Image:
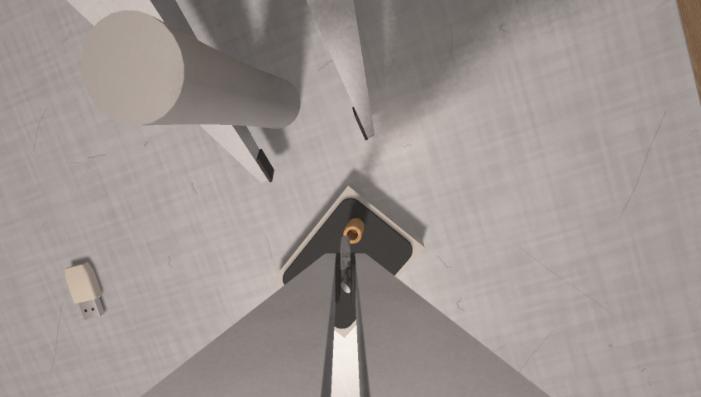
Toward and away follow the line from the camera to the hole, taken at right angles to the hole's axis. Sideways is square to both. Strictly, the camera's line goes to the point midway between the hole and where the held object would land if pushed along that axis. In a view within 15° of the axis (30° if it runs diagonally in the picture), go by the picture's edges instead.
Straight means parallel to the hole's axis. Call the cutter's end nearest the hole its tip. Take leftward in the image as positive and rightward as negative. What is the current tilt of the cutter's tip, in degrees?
7°
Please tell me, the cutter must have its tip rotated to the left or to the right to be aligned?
To the right.
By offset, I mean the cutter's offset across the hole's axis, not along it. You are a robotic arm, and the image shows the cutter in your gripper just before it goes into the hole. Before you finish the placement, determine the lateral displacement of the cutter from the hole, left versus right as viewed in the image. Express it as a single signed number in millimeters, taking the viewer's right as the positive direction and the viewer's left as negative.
-2.1 mm
